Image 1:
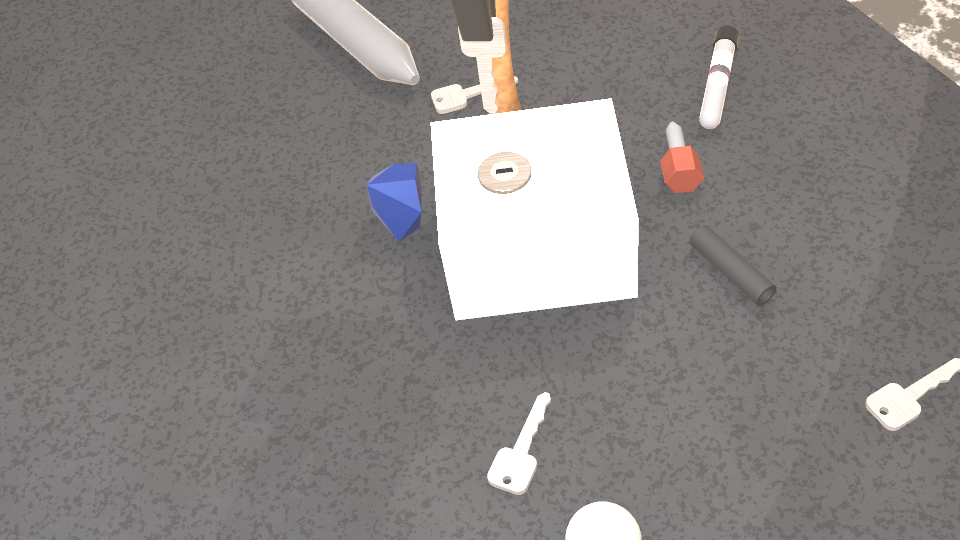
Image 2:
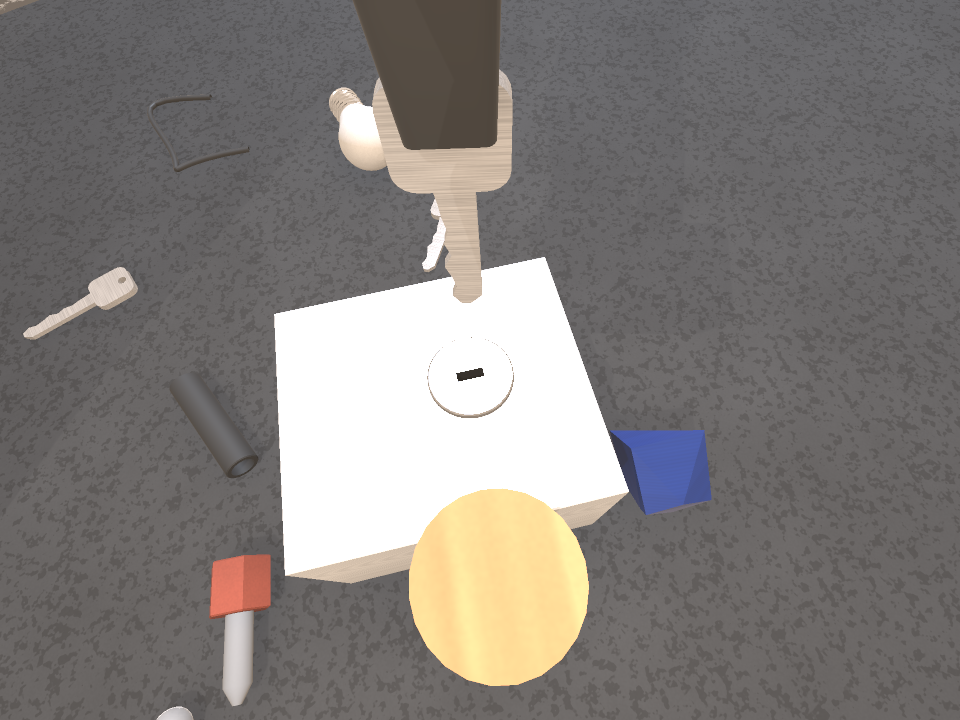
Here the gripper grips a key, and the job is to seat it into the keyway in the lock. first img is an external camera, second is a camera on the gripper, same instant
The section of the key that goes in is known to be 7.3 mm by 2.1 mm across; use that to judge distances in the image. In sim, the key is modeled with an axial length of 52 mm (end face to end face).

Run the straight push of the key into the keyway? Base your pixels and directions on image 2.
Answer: No. Turn the key 13° counterclockwise, as seen from its top. Shift the key 1.7 mm left and 0.5 mm toward the camera. Then push it straight in.

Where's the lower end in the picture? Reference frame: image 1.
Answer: [492, 111]

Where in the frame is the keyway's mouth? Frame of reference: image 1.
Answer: [504, 170]

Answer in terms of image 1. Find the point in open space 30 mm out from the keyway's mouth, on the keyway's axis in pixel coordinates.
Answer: [498, 125]

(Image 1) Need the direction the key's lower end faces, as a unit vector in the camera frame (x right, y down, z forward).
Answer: [0.10, 0.62, 0.78]

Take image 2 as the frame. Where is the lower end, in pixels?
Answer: [466, 298]

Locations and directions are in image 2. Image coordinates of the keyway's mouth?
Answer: [470, 374]

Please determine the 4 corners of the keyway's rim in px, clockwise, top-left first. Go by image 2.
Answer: [455, 373], [482, 367], [484, 375], [457, 381]

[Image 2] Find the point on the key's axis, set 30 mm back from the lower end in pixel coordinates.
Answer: [454, 200]

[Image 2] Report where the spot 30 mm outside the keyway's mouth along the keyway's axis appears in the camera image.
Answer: [462, 322]

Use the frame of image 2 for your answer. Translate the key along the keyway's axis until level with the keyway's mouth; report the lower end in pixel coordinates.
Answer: [475, 372]

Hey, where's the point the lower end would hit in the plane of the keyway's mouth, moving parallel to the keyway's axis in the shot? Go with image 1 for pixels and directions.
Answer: [500, 171]

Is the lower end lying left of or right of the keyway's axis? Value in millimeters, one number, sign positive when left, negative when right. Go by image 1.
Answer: 1.7

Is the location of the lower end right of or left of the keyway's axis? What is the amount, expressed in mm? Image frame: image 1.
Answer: Left, 1.7 mm
